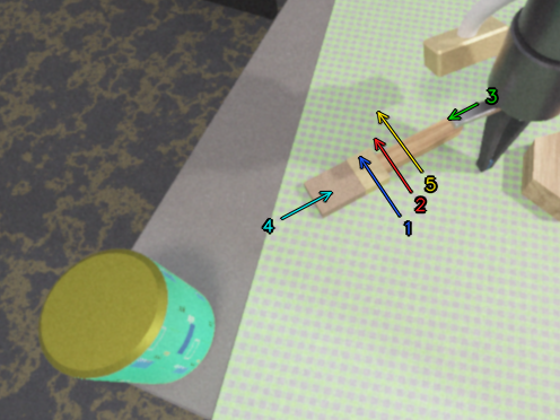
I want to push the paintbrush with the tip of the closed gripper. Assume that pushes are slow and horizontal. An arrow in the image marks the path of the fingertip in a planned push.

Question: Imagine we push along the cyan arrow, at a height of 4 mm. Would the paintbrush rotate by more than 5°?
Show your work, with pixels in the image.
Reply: The push goes from [282, 218] to [330, 192].
In the image, it goes mostly right.
The center of mass is at [379, 165].
The push's line passes through the center of mass.
Pushing right, through the center of mass, slides it with almost no turn.
Answer: No
